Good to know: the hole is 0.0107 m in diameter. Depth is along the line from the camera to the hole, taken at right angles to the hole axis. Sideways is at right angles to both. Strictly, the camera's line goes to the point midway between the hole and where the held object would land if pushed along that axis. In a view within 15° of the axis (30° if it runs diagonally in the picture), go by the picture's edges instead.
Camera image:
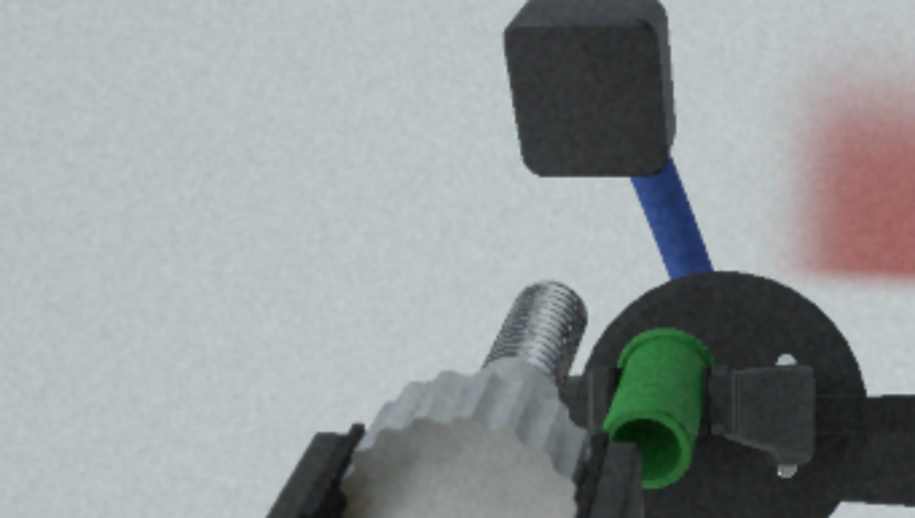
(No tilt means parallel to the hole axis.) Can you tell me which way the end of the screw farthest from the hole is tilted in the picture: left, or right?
Right
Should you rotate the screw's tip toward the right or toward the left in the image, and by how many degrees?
Toward the right, 3°
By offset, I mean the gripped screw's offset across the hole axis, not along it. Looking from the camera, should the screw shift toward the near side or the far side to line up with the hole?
Far side
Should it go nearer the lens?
No
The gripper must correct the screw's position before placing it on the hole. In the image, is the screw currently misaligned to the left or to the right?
To the left
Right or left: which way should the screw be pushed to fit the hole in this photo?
It should be pushed to the right.
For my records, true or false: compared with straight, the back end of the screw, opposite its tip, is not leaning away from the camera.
False
